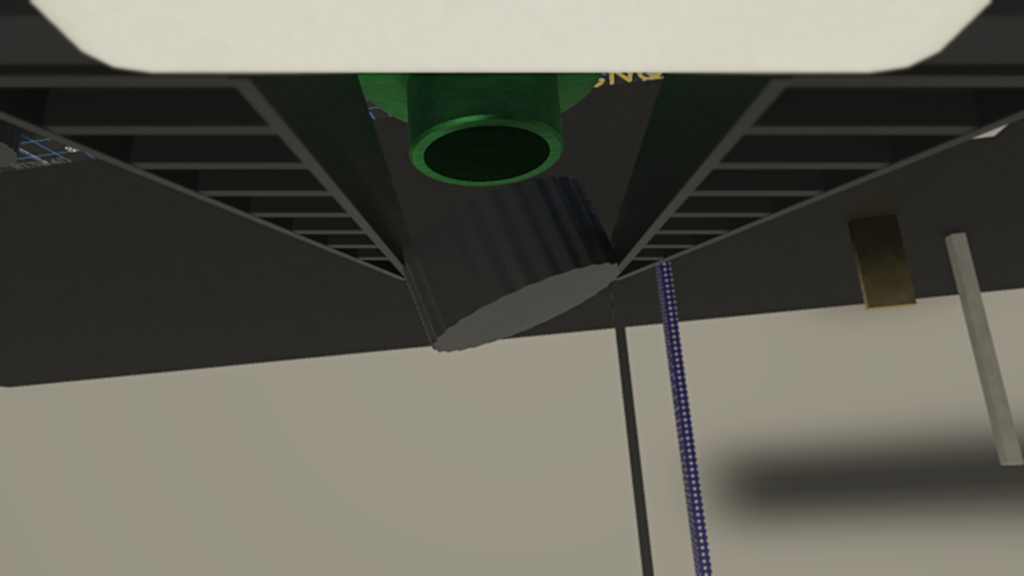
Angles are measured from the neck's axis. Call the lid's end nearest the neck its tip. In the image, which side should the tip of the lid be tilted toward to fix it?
Right
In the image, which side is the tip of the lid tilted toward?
Left
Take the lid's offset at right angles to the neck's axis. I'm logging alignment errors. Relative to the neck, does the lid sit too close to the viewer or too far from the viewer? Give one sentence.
It sits too close to the viewer.
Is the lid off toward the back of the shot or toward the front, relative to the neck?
Toward the front
